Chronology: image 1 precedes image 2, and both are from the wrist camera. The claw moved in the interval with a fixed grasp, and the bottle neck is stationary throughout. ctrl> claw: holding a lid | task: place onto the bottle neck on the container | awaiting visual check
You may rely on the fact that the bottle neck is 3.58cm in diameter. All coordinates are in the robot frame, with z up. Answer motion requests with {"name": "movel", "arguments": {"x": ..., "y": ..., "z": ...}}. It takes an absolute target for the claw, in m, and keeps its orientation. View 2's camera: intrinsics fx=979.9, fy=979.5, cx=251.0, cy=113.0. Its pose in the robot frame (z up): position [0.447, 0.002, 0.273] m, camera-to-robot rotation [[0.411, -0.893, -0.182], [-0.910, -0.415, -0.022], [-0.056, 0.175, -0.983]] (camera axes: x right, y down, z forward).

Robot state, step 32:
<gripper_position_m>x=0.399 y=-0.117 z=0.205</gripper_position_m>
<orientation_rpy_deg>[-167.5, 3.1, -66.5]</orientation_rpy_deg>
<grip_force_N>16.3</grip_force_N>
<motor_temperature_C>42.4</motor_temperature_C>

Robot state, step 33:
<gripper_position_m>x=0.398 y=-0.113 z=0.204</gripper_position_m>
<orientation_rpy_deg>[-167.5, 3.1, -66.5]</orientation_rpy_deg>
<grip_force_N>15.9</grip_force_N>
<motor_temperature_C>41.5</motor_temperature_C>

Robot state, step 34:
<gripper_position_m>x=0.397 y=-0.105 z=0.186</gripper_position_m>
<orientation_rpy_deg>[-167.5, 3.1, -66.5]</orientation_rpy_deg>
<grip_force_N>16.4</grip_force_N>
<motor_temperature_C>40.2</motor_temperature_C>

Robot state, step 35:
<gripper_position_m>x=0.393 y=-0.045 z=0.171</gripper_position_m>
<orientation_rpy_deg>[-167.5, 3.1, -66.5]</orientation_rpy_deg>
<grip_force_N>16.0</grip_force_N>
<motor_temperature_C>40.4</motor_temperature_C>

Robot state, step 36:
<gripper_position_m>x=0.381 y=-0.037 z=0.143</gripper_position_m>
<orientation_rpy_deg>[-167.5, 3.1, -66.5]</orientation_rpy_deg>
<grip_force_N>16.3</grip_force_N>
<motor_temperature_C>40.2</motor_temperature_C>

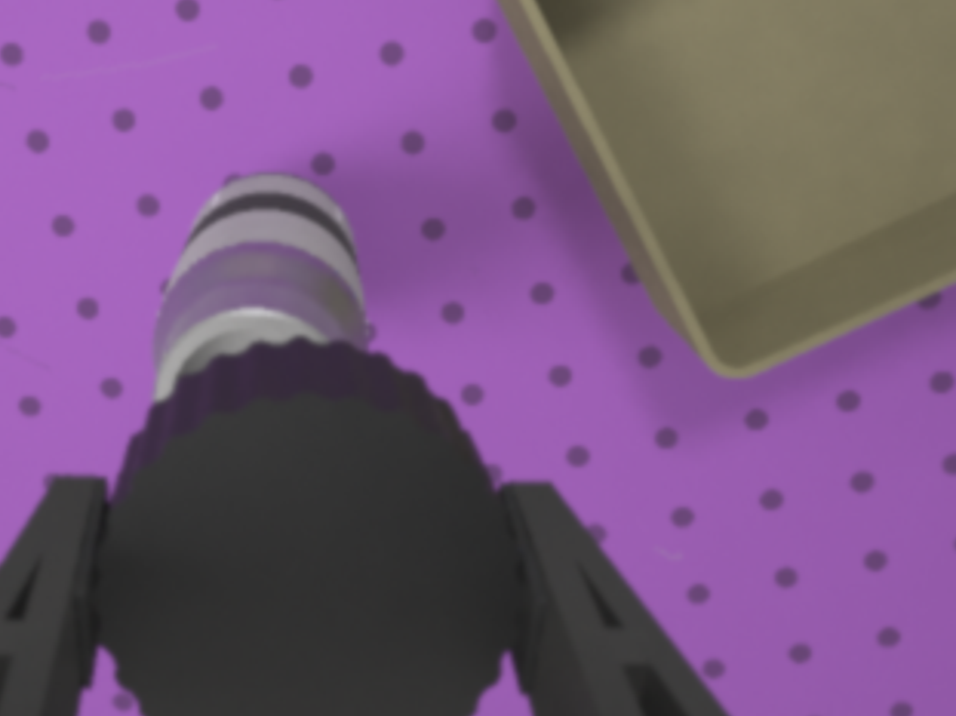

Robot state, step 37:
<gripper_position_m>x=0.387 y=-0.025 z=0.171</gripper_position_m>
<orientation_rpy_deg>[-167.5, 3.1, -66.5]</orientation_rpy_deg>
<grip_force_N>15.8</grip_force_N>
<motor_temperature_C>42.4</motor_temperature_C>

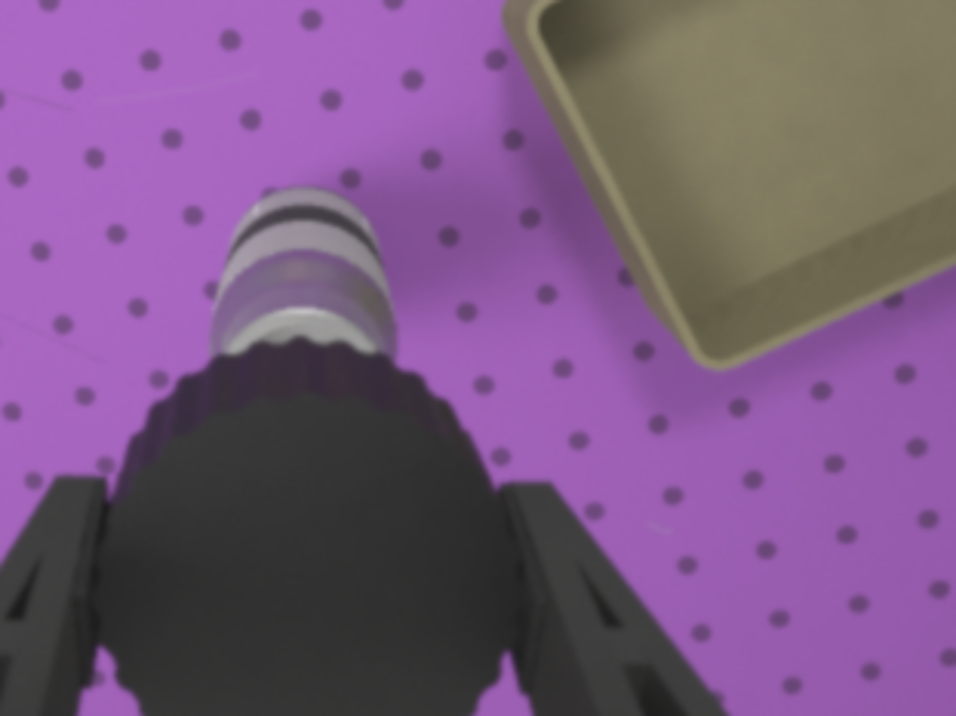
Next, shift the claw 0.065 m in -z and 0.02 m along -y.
{"name": "movel", "arguments": {"x": 0.387, "y": -0.045, "z": 0.106}}
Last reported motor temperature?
42.4 C
